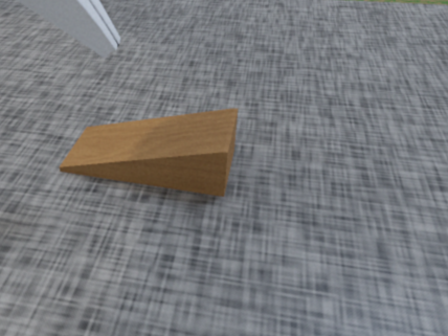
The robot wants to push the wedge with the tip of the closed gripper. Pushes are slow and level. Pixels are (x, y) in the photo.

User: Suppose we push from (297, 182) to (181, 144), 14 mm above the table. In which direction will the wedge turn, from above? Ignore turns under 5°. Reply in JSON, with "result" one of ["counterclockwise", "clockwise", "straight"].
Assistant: {"result": "straight"}
